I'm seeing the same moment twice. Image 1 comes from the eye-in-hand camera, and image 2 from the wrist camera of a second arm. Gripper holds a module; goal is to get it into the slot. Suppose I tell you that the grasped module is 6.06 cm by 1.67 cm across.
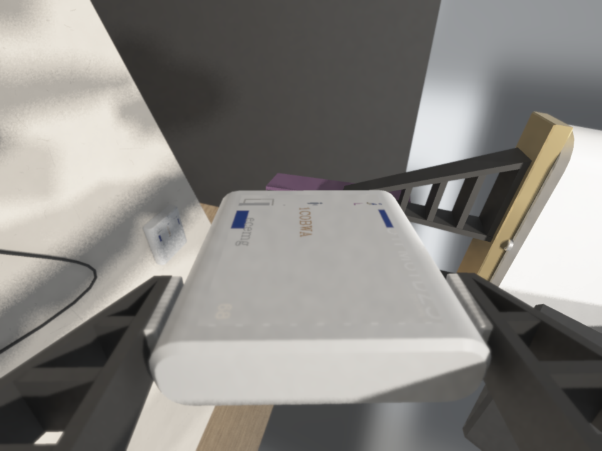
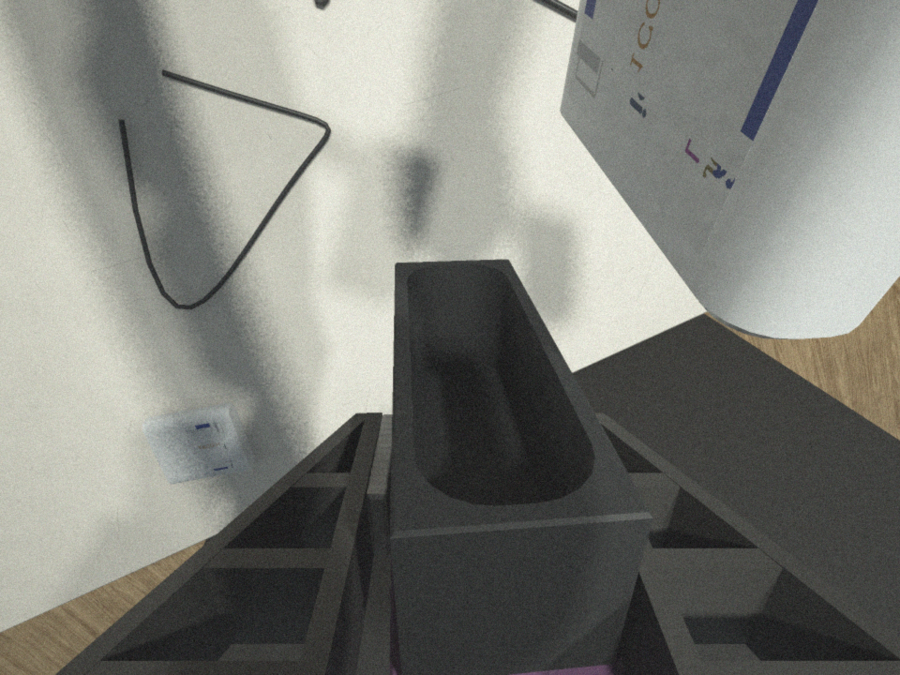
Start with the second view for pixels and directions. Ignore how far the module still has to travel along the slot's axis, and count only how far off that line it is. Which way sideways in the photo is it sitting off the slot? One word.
right

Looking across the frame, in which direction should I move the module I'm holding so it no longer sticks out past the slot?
To the left.

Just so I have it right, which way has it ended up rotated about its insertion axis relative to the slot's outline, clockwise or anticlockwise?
Anticlockwise

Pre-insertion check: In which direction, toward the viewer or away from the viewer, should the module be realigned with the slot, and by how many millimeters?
Toward the viewer, 11.4 mm

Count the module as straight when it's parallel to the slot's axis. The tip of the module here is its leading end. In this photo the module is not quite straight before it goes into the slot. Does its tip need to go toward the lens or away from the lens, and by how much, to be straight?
Toward the lens, 14°

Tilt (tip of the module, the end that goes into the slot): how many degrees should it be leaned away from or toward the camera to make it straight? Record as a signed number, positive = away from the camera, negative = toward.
-14°

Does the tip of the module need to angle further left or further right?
Further right
